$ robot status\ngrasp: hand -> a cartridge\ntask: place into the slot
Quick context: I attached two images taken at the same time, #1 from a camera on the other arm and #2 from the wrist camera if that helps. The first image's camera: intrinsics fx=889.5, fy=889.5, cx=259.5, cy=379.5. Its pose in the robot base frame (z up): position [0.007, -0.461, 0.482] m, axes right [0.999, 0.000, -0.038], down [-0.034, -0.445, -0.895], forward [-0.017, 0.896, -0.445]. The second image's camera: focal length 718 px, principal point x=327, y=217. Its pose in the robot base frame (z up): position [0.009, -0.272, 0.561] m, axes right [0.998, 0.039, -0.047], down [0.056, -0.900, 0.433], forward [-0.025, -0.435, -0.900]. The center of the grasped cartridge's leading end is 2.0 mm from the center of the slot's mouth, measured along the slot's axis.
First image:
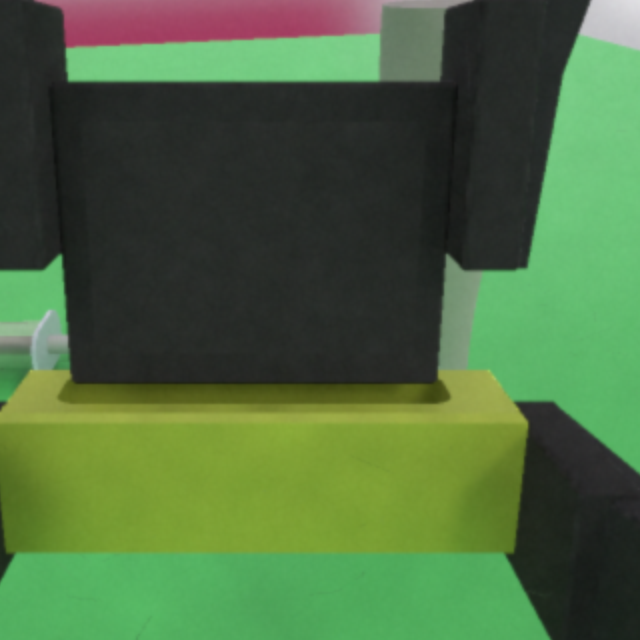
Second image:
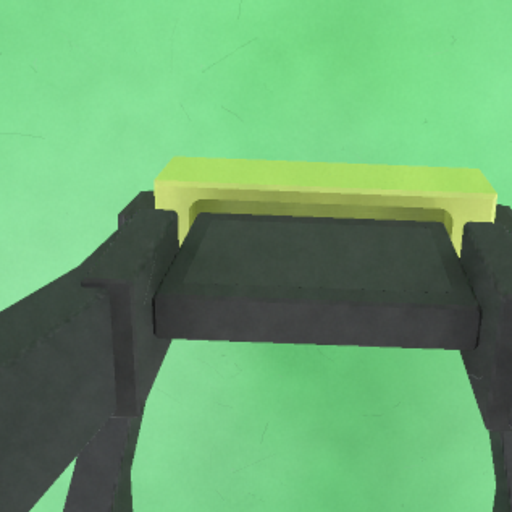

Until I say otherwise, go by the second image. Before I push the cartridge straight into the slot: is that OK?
Yes. It's lined up and straight, so push it straight in.
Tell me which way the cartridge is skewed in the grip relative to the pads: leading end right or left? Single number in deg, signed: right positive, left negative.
0.0
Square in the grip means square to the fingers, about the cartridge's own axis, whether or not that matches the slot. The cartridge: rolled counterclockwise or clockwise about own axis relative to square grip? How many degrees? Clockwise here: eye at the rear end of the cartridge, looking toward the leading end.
0.0°
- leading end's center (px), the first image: x=254, y=376
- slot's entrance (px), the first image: x=254, y=388
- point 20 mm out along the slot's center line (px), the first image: x=254, y=255
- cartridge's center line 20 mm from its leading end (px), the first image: x=254, y=241
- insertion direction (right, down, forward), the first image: [0.00, 0.94, 0.34]
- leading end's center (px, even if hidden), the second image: x=320, y=233
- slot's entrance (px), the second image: x=320, y=230
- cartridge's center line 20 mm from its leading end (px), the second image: x=318, y=271
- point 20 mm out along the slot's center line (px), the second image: x=319, y=266
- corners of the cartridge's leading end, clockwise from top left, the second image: x=199, y=213, x=442, y=223, x=439, y=253, x=200, y=244
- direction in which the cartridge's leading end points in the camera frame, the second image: [0.00, -0.33, 0.95]
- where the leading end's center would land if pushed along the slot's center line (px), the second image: x=320, y=230
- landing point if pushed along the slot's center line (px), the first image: x=254, y=388
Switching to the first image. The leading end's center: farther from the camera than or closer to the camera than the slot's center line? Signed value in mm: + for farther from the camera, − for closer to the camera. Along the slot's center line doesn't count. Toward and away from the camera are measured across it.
0.0
